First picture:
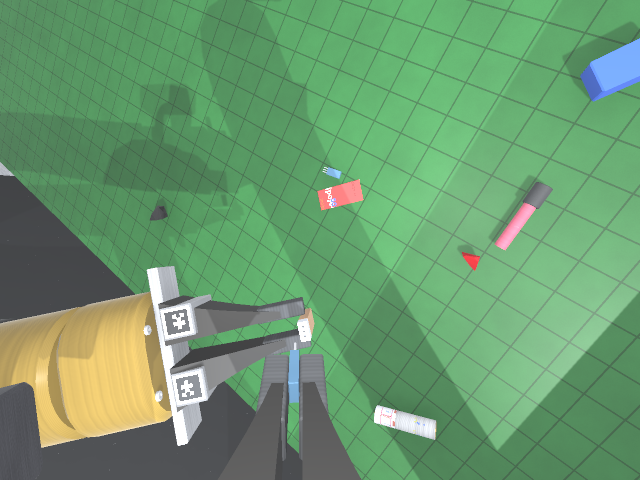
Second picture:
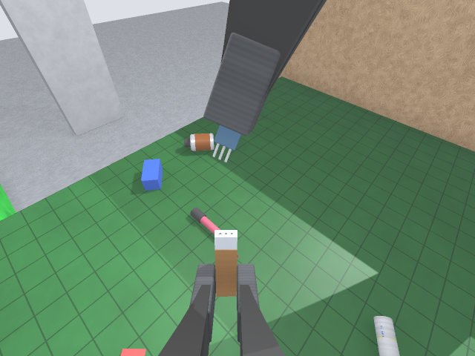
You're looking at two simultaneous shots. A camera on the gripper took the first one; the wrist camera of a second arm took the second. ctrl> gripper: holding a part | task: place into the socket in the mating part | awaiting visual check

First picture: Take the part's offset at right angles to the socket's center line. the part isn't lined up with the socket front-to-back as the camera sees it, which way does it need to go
back, away from the camera

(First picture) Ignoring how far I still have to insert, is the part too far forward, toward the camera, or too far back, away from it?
It's too far forward.

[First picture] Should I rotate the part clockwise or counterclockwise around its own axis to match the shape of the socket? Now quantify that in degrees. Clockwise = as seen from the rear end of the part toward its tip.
Counterclockwise, 11°

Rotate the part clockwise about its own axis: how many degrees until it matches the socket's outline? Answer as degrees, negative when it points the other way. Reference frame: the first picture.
-11

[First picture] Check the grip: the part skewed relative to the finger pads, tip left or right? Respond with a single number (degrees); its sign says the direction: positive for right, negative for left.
0

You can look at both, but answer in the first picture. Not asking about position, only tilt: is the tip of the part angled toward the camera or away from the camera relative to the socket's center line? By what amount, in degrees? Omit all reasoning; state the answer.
Toward, 18°

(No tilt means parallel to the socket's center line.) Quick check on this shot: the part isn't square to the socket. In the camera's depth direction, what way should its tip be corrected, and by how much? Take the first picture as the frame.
Away from the camera, 18°

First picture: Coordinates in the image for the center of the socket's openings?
(303, 331)

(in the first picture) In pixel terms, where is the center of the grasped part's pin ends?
(295, 348)

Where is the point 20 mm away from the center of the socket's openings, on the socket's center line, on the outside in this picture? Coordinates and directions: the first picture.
(300, 343)

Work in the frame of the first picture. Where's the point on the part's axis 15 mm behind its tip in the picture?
(294, 375)

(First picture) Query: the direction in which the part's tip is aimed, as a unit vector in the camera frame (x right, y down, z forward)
[-0.05, -0.31, 0.95]

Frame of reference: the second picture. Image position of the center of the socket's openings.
(225, 233)

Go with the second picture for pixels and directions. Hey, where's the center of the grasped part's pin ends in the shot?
(219, 159)

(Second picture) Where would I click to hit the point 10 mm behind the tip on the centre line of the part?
(228, 135)

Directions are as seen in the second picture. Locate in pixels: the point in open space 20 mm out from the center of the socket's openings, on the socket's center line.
(225, 193)

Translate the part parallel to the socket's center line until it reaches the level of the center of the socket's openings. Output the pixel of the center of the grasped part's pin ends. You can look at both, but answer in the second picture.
(220, 233)

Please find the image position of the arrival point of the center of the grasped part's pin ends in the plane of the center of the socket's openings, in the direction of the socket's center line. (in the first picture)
(303, 327)
